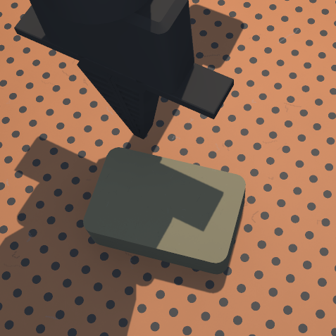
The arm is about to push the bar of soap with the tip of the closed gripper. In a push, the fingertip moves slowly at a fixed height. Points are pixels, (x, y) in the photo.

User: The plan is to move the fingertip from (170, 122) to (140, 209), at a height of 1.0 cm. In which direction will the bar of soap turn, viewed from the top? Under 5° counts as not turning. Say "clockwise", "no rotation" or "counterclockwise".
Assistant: counterclockwise

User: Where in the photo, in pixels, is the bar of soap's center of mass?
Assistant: (167, 210)

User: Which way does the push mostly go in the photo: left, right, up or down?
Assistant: down
